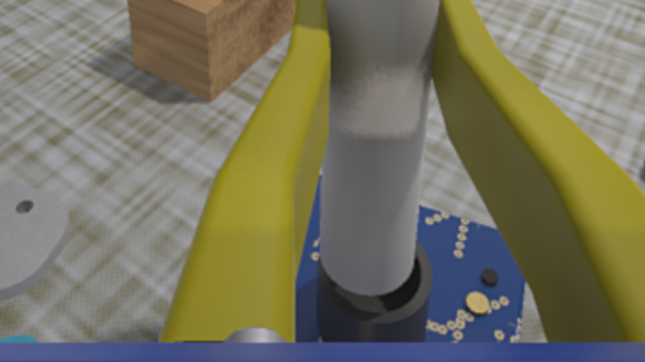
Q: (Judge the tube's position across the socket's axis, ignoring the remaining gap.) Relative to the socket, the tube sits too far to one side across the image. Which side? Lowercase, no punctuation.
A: left

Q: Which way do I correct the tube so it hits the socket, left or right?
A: right

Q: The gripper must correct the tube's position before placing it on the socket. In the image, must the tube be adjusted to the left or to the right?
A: To the right

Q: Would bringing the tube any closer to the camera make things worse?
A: Yes

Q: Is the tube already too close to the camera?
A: Yes
